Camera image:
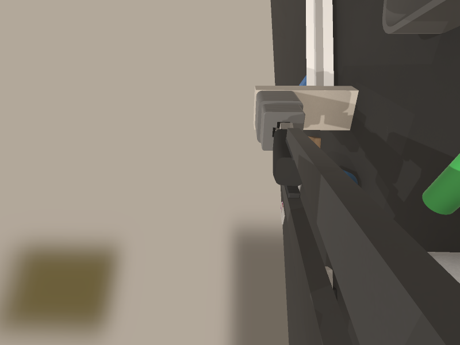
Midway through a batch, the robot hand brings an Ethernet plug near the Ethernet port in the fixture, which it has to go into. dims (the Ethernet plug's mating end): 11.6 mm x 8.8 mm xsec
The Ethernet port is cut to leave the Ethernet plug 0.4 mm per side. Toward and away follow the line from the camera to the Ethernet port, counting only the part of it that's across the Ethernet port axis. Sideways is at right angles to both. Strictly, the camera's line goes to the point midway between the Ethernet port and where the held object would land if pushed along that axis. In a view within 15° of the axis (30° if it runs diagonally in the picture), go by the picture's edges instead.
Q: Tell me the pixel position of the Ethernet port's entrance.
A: [282, 132]
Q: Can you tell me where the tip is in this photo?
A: [285, 132]
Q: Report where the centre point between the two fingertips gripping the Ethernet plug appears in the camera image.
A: [289, 156]
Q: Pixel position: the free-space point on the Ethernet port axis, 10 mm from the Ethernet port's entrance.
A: [285, 139]
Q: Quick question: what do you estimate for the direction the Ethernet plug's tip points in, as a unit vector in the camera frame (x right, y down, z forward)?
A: [0.13, -0.47, 0.87]
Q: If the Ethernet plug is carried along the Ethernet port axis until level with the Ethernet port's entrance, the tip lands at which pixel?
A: [284, 130]
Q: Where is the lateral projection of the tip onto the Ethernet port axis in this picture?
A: [283, 134]
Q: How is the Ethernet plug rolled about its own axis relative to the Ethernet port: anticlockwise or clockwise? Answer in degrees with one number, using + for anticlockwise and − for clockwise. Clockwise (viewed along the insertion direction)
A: 0
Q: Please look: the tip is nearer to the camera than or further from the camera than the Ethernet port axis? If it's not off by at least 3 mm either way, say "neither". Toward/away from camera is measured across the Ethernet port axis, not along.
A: neither
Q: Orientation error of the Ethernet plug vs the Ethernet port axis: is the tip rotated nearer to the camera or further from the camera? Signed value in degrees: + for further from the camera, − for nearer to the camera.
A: 3
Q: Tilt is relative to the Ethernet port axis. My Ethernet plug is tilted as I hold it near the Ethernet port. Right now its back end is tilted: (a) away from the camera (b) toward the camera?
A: b
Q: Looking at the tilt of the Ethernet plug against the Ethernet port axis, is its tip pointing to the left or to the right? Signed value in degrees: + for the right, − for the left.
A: 5
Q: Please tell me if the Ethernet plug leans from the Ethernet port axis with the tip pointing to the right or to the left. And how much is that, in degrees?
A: 5° right
